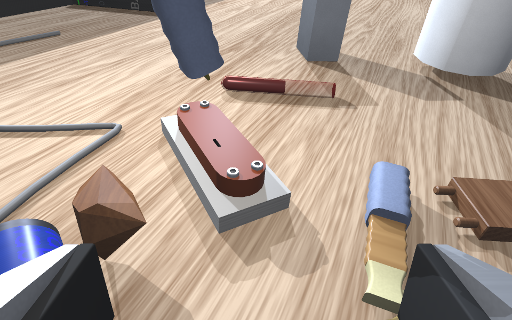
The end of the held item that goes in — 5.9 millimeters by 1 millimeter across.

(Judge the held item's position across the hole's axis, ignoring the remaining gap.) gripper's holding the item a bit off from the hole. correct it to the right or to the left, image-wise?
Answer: to the right
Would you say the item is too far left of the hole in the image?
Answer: Yes
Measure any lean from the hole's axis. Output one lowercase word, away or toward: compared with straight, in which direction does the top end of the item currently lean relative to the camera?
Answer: toward
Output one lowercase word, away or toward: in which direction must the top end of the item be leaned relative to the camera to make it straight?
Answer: away
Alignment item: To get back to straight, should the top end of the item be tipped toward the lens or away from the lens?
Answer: The top end should be tipped 9° away from the lens.
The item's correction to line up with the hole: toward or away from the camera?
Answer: Away
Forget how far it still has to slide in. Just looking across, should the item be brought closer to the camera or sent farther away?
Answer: farther away
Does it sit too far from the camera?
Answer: No.
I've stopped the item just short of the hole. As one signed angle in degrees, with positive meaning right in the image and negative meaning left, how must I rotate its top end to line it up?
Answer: 17°
